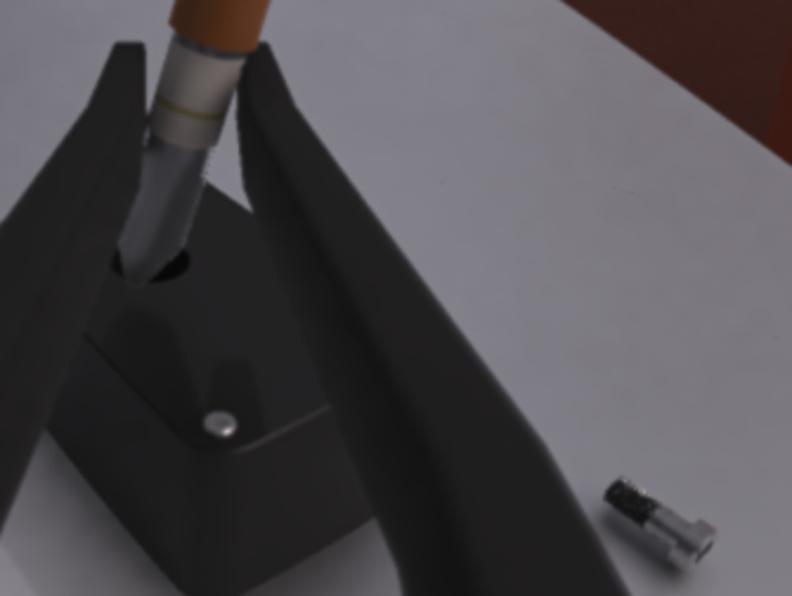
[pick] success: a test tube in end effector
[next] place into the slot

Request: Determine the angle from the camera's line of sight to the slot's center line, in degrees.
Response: 55.6
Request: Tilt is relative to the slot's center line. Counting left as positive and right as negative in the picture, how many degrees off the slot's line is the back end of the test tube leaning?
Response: -14.8°
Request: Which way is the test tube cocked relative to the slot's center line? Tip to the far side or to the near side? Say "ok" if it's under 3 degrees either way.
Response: ok
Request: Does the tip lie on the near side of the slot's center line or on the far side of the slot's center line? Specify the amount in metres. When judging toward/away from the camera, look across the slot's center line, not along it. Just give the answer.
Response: 0.0127 m to the near side
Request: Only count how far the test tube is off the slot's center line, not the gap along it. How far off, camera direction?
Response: 12.7 mm too close to the camera.
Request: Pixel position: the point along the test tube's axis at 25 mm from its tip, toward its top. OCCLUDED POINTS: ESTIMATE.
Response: (174, 156)
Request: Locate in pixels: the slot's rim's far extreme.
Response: (149, 237)
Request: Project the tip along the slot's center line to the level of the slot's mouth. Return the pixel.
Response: (134, 301)
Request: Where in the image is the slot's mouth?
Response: (149, 259)
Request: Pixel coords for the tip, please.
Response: (134, 284)
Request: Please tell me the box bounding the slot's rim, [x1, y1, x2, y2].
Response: [108, 238, 190, 283]
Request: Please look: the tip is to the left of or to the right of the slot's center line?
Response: Left
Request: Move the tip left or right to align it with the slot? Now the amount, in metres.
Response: 0.0027 m right
